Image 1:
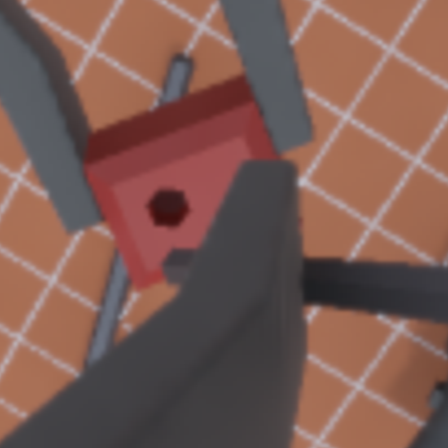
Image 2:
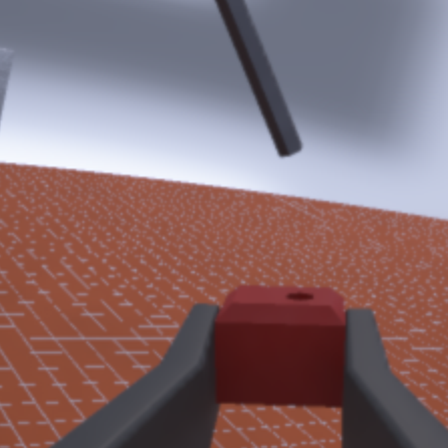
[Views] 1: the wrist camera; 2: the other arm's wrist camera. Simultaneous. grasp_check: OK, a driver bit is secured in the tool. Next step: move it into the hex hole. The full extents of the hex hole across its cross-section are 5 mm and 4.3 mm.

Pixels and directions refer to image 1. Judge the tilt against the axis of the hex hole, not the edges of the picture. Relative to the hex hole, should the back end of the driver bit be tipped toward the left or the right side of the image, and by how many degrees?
Toward the left side, 16 degrees
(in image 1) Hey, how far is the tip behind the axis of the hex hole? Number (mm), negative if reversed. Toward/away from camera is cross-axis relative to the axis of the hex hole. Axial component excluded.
-2
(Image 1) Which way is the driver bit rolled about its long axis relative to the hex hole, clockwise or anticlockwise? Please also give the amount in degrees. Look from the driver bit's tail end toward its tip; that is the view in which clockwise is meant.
Unclear from this view: probably between 22° clockwise and 6° anticlockwise. I'd look again from closer, or from another side.
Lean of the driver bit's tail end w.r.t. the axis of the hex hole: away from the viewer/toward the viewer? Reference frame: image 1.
Toward
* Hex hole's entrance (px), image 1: [168, 208]
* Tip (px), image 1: [179, 267]
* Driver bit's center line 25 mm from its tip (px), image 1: [264, 276]
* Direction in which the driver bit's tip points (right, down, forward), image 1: [-0.44, -0.02, 0.90]
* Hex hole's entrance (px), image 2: [300, 296]
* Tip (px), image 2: [291, 152]
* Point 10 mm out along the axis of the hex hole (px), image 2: [301, 235]
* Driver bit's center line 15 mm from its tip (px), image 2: [255, 62]
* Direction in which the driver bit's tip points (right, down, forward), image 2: [0.34, 0.81, 0.48]
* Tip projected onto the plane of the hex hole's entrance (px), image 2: [288, 298]
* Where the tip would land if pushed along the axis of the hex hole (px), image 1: [179, 192]
